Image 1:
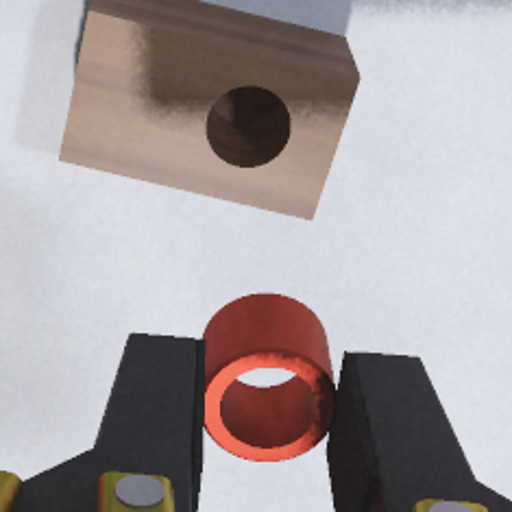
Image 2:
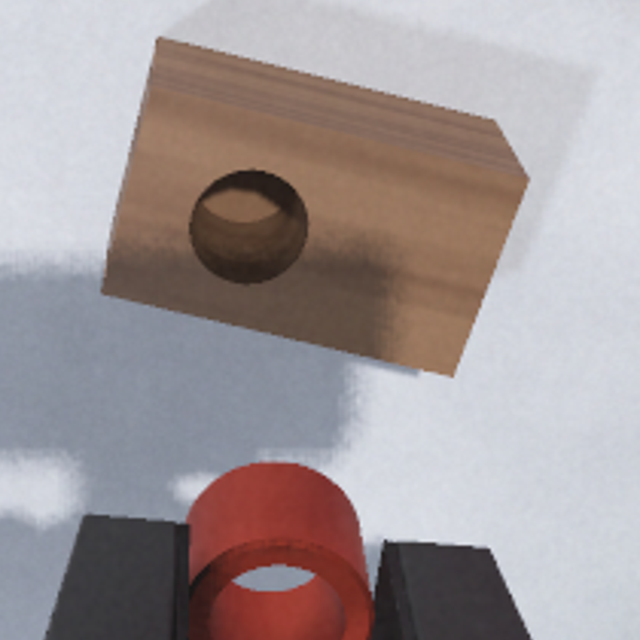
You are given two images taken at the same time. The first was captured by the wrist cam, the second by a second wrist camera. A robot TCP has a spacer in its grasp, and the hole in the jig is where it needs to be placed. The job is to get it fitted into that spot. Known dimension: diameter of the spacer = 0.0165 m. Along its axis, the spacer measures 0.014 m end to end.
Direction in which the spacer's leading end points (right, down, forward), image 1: [0.06, -0.51, 0.86]
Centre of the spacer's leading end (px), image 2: [271, 539]
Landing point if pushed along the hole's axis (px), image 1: [248, 127]
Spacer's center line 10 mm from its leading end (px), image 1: [266, 390]
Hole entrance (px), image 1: [248, 127]
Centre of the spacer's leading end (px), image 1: [263, 349]
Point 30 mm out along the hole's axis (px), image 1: [252, 185]
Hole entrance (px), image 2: [248, 228]
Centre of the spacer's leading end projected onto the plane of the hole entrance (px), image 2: [249, 228]
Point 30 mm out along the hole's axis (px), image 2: [254, 309]
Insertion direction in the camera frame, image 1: [0.06, -0.51, 0.86]
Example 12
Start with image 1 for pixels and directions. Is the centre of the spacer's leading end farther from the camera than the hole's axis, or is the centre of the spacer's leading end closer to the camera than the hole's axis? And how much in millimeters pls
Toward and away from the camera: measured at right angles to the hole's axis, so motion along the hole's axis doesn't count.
0 mm
